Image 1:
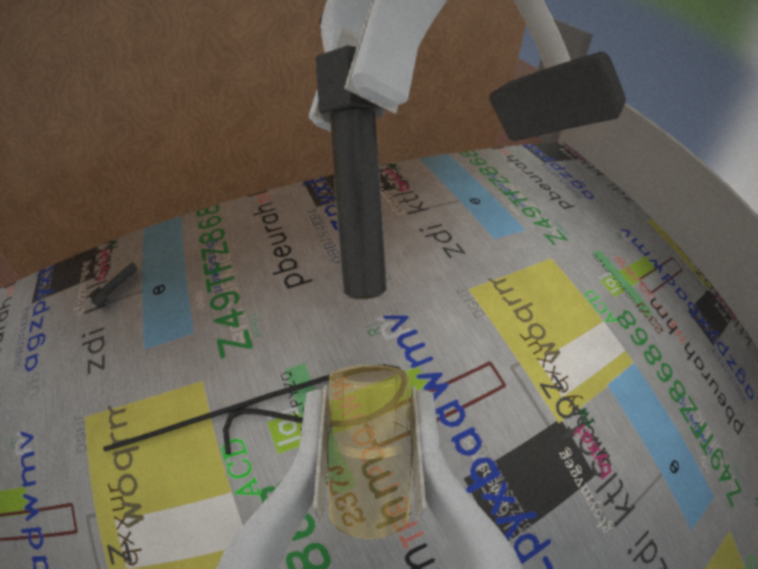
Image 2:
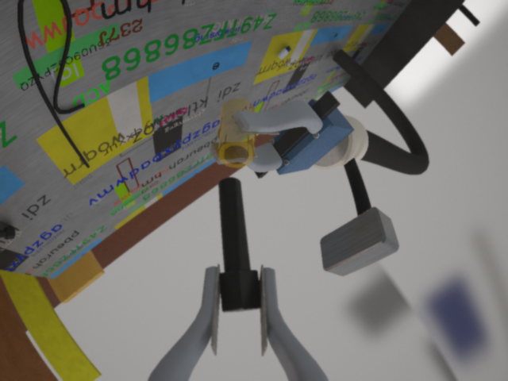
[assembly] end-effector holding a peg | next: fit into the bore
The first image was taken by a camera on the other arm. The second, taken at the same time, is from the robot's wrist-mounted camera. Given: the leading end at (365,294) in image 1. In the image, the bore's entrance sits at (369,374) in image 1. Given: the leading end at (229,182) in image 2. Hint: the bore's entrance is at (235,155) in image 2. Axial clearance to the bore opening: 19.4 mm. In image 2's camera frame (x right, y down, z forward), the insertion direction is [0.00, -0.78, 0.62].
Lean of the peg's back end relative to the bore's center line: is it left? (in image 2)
no
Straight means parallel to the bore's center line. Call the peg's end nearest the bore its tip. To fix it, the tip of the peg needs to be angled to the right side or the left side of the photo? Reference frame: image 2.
It needs to be angled to the right side.
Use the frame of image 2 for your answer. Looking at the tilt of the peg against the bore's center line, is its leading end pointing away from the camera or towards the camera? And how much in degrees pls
towards, 8°
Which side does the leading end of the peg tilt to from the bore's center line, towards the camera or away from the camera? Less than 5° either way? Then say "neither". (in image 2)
towards
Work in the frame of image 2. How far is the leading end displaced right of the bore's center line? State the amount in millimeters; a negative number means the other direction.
-2.4
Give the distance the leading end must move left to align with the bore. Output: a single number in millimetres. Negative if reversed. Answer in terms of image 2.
-2.4
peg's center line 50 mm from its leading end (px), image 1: (351,90)
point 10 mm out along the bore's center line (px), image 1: (369,334)
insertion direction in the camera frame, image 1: [0.00, 1.00, 0.06]
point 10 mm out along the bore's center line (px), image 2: (235,168)
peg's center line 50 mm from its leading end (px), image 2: (239,289)
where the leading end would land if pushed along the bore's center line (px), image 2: (231,154)
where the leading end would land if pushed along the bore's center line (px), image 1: (365,371)
